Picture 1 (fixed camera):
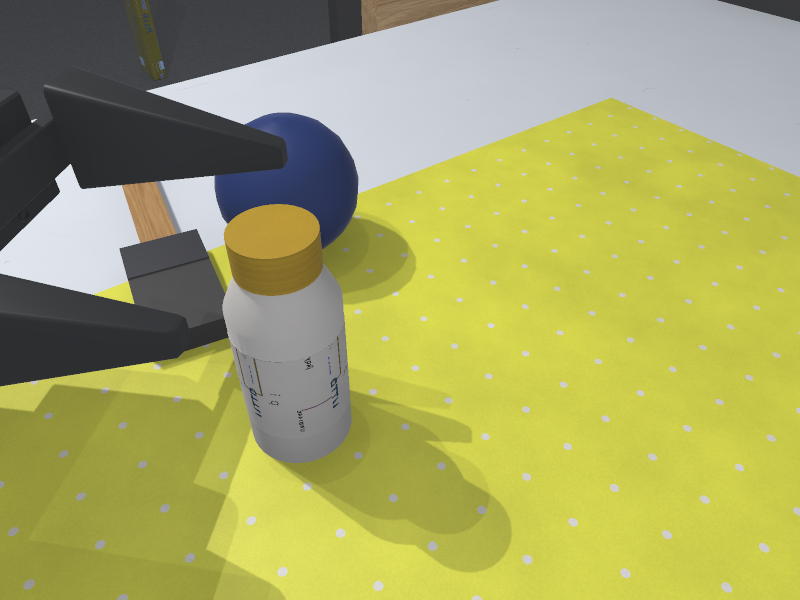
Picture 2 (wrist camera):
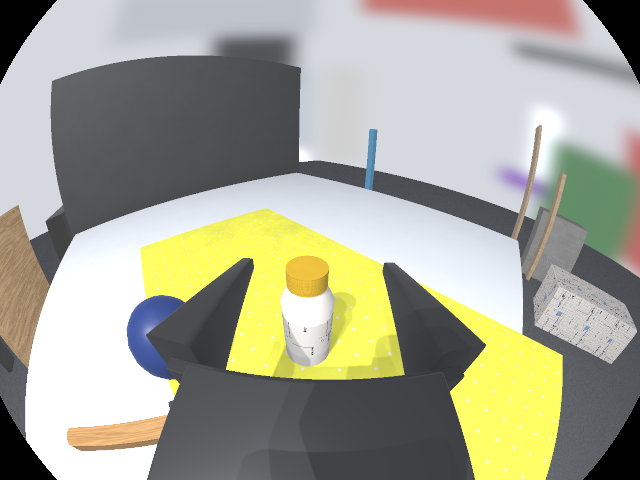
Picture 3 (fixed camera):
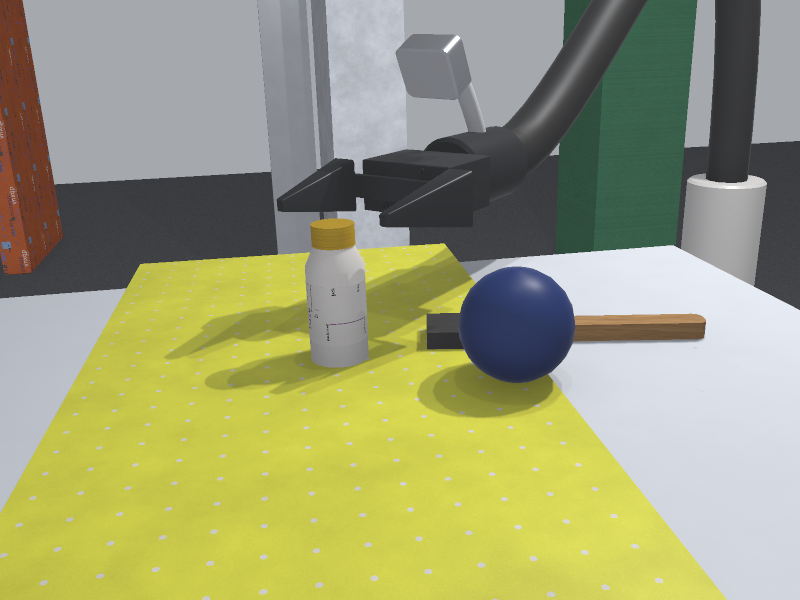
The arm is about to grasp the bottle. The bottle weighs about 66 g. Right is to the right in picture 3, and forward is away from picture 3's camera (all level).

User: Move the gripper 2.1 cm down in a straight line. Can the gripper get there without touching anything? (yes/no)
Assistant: yes
